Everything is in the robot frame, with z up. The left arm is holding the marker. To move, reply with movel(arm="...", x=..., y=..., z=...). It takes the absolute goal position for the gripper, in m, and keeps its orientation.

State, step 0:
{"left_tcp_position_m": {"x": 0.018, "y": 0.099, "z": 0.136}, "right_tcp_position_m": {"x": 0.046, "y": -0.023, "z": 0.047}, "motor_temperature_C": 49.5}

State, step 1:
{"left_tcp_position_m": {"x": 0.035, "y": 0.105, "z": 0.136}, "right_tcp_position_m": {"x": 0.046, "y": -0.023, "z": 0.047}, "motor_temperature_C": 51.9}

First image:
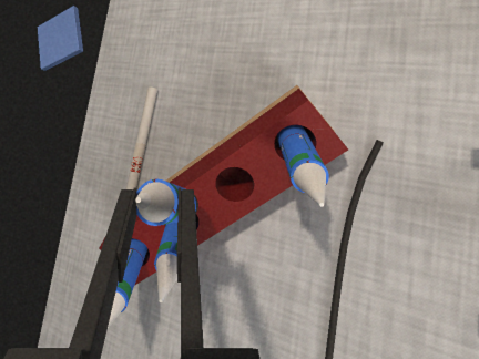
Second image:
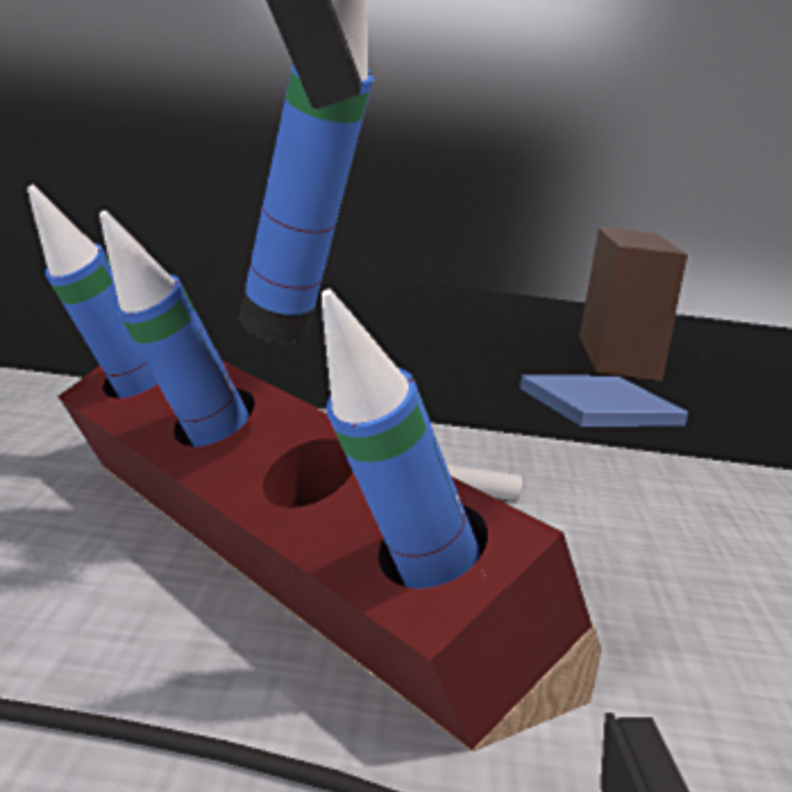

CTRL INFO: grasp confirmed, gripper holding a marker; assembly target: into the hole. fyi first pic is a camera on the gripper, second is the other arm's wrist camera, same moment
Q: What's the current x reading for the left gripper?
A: 0.035
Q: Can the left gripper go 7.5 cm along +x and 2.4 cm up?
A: movel(arm="left", x=0.110, y=0.105, z=0.160)
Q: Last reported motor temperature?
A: 51.9 C
